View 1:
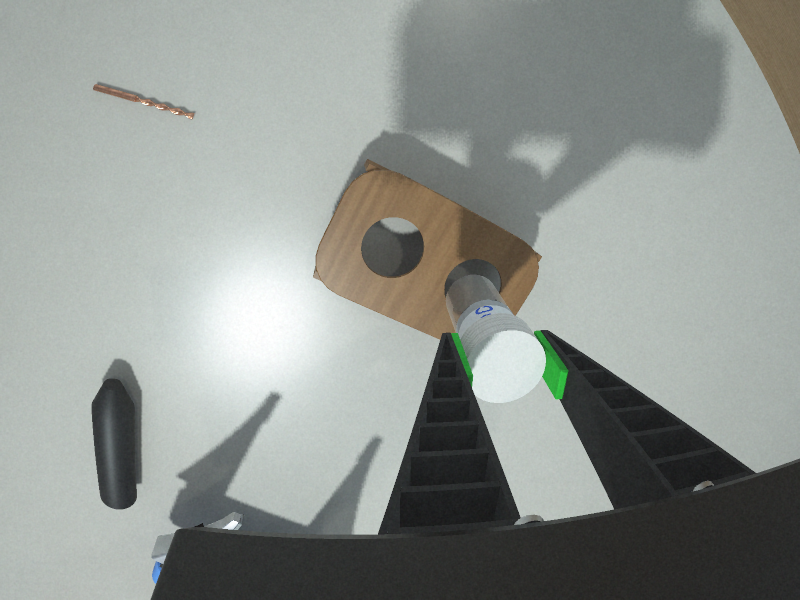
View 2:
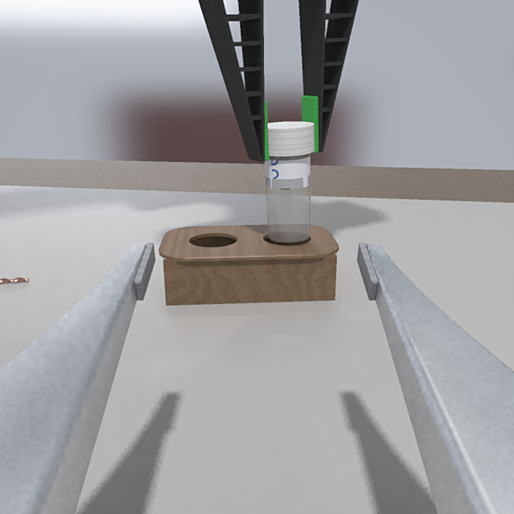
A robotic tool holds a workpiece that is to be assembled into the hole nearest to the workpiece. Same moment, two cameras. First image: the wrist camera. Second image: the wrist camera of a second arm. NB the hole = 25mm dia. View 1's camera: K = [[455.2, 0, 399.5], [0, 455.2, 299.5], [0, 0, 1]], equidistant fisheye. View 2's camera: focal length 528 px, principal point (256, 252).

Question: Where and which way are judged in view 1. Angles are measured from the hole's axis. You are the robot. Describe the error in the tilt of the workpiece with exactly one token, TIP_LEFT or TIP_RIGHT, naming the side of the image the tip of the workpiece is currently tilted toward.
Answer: TIP_RIGHT

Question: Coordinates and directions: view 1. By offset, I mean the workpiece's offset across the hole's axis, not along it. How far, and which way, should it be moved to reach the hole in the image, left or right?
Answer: 1.2 mm right

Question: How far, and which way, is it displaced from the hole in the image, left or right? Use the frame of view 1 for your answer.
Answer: 1.2 mm left

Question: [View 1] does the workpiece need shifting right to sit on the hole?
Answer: yes

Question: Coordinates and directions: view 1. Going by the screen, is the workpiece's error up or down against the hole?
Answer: The error is down on the screen.

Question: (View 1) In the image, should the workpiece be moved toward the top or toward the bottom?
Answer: Top

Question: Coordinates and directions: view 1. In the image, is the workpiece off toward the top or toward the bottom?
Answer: Bottom
